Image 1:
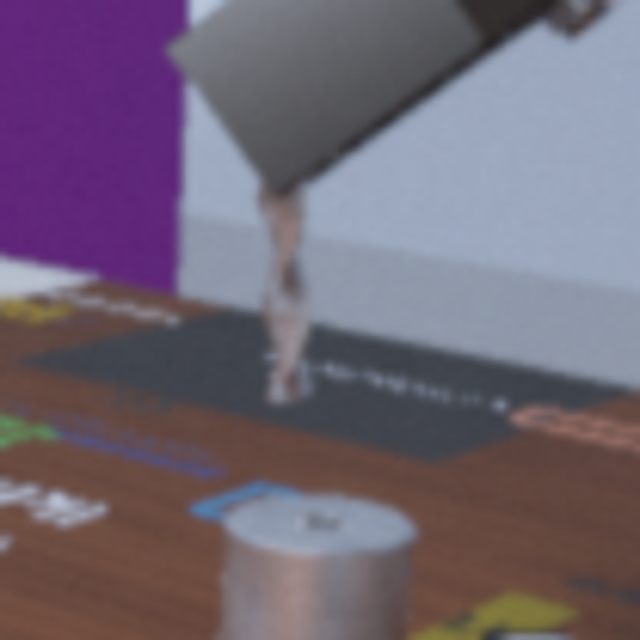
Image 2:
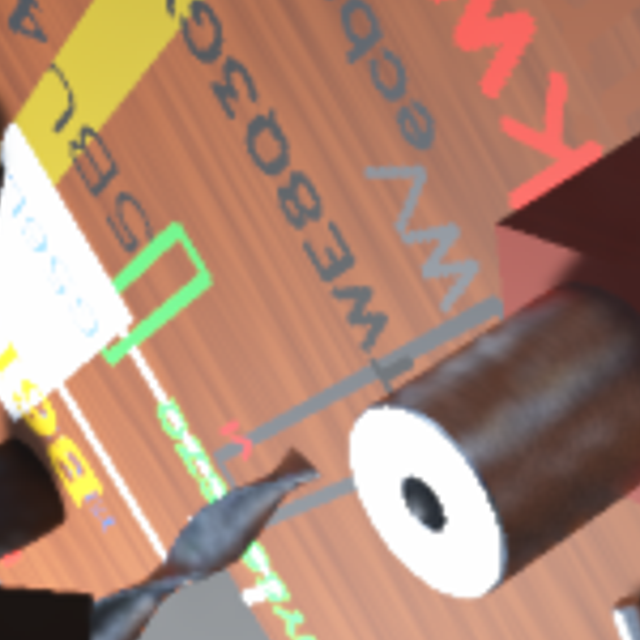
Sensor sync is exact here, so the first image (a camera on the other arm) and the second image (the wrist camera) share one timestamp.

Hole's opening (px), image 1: (320, 521)
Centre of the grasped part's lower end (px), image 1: (288, 395)
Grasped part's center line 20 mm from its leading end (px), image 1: (283, 237)
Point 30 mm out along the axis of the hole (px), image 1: (338, 242)
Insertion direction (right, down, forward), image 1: [-0.02, 0.94, 0.33]
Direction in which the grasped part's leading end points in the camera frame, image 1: [0.10, 0.77, 0.63]
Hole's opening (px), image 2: (423, 504)
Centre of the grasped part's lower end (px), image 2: (305, 461)
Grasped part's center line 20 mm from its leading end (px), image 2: (121, 617)
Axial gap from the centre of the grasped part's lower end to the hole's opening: 11.1 mm
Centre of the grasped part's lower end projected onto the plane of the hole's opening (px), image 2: (403, 397)
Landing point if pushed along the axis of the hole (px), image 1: (282, 491)

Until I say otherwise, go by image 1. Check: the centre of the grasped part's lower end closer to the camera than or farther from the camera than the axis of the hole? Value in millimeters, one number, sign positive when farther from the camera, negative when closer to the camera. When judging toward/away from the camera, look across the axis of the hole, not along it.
10.3

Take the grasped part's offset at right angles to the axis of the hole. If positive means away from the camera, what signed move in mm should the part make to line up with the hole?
-10.3 mm

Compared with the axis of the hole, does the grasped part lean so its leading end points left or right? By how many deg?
Right, 4°

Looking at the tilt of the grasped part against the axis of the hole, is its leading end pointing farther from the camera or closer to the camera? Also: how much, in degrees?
Farther, 21°

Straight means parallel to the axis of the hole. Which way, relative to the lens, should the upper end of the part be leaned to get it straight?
Away from the lens

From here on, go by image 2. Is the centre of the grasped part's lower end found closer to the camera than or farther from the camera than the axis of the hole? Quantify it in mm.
Closer, 6.9 mm

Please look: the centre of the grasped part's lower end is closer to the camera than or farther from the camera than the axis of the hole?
Closer
